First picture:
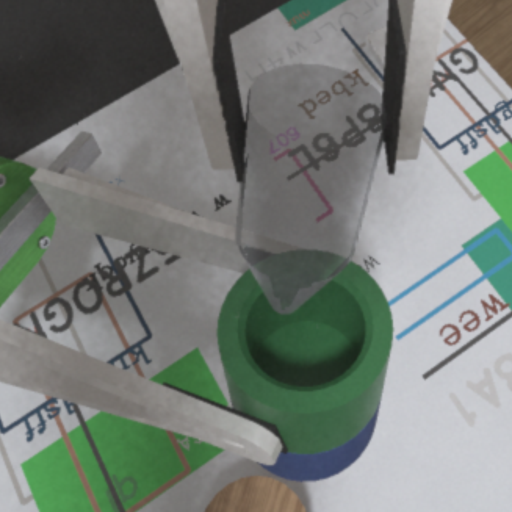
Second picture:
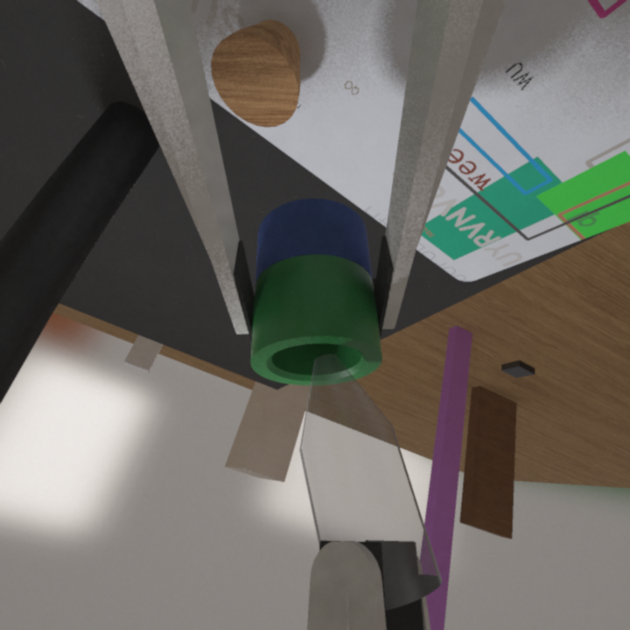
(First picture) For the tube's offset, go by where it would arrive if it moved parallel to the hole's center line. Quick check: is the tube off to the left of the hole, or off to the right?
It's off to the left.
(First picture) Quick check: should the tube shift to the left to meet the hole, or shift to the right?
It should shift to the right.
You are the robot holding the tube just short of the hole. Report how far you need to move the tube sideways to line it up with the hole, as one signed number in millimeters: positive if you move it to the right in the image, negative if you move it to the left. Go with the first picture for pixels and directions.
+5.2 mm
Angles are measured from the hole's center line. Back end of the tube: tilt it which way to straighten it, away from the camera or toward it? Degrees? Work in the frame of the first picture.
Toward the camera, 9°
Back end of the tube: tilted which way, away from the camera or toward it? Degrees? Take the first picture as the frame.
Away from the camera, 9°
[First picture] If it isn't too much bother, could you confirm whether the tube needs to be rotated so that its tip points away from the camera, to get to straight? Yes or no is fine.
Yes
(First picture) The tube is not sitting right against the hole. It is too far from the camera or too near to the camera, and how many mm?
Too far from the camera, by 6.0 mm.
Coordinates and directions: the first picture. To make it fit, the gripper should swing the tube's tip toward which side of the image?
Right
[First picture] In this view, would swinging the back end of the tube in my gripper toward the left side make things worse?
No
